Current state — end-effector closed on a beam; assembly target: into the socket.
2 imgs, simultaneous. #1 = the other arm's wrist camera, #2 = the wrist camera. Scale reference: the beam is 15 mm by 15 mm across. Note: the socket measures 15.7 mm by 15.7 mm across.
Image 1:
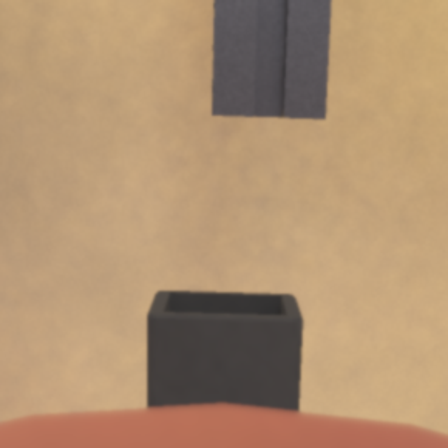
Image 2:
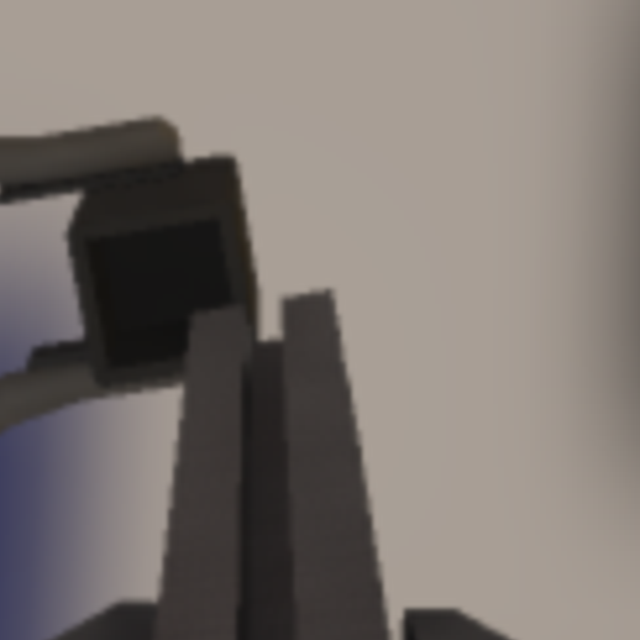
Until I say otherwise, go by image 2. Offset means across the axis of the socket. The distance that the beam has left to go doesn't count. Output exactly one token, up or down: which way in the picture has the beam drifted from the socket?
down
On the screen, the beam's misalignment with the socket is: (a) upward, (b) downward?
(b) downward
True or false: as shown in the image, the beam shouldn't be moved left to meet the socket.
False
